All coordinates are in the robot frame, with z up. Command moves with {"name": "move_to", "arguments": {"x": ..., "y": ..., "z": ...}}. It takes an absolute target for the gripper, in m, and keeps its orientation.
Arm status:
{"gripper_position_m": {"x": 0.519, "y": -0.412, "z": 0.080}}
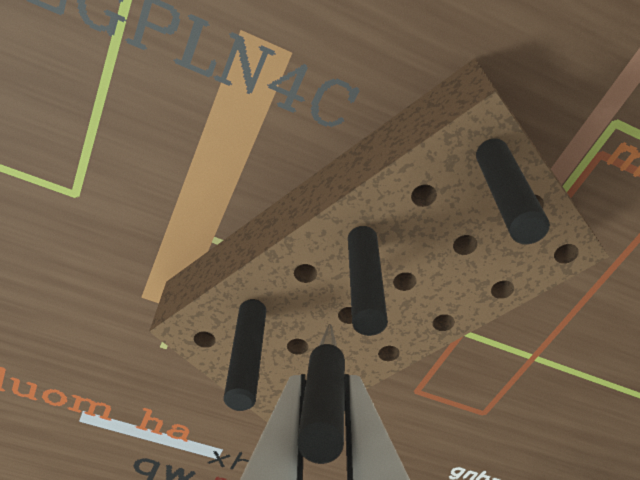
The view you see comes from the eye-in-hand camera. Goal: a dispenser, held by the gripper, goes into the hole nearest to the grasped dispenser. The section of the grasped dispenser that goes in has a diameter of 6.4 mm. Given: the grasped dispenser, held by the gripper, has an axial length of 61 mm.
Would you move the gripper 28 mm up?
{"name": "move_to", "arguments": {"x": 0.519, "y": -0.412, "z": 0.108}}
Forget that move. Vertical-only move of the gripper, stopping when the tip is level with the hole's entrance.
{"name": "move_to", "arguments": {"x": 0.519, "y": -0.412, "z": 0.058}}
